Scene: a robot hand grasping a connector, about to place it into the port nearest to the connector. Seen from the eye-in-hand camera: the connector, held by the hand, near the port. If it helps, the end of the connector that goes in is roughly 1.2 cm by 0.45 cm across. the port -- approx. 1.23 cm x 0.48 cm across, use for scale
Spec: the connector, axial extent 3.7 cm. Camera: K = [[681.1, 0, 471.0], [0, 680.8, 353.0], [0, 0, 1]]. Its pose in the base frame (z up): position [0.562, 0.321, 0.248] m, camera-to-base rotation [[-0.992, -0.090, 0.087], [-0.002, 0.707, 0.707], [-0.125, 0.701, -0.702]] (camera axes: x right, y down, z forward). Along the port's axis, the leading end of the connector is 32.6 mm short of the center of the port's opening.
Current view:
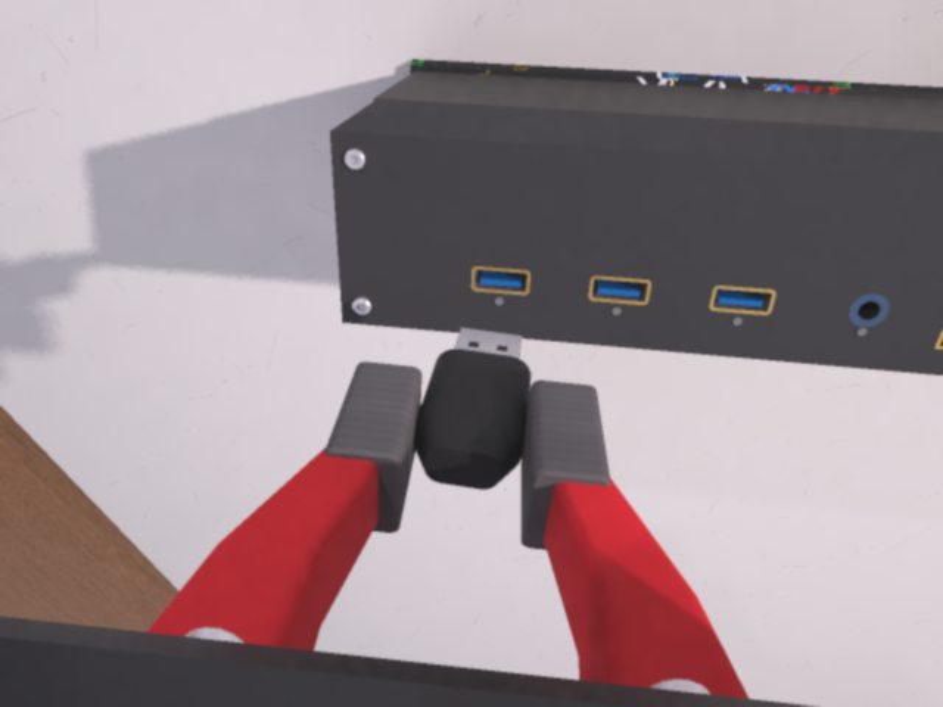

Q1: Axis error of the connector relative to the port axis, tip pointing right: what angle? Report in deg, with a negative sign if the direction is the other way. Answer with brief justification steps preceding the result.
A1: Tip at (490, 341)
30 mm back along its center line: (468, 439)
If it were straight, that would be at (471, 432)
The difference has a component of 1.7 px left
At about 6.47 px/mm, that's 1.7 / 6.47 = 0.3 mm
Its tail end leans asin(0.3 / 30) = 1° that way, so its tip points right
Answer: 1
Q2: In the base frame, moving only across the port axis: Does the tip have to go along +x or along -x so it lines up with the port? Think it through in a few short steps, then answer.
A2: Move right ≈ -0.5 mm, along [-0.99, 0.13, 0.04]
Move to the far side ≈ 1.4 mm, along [0.13, 0.95, 0.27]
x: -0.5 × -0.99 + 1.4 × 0.13 = 0.7 mm
Answer: +x
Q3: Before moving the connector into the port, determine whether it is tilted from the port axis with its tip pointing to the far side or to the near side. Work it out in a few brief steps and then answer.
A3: If it were straight, the connector would be seen about 29° from end-on
It's seen about 31° from end-on
Its tail end leans 31 - 29 = 2° to the far side, so its tip points to the near side
Answer: near side
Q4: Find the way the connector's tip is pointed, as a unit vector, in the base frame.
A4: [-0.01, 0.22, -0.97]
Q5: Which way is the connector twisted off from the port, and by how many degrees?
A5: Clockwise, 3°
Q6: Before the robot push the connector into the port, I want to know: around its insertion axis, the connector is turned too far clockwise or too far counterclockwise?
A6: Too far clockwise
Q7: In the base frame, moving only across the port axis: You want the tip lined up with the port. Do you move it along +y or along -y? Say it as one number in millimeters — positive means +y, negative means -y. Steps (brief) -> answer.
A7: Move right ≈ -0.5 mm, along [-0.99, 0.13, 0.04]
Move to the far side ≈ 1.4 mm, along [0.13, 0.95, 0.27]
y: -0.5 × 0.13 + 1.4 × 0.95 = 1.3 mm
Answer: 1.3
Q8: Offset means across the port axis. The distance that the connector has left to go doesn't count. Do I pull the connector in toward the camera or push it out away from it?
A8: Push it out away from the camera, 1.4 mm.
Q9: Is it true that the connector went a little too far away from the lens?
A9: No
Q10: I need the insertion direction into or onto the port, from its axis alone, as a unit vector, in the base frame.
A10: [0.00, 0.27, -0.96]
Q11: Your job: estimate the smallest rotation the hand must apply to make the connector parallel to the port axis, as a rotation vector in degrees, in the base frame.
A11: [3, -1, 0]
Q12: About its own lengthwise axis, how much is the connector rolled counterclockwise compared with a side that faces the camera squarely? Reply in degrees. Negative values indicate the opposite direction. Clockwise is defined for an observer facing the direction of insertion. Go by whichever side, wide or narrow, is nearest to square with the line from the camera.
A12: 5
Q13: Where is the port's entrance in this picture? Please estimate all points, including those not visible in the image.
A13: (500, 280)
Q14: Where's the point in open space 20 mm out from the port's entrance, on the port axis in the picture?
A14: (492, 318)
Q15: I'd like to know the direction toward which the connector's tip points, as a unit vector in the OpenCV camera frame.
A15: [0.14, -0.52, 0.84]
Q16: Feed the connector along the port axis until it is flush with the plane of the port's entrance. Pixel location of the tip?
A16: (503, 275)
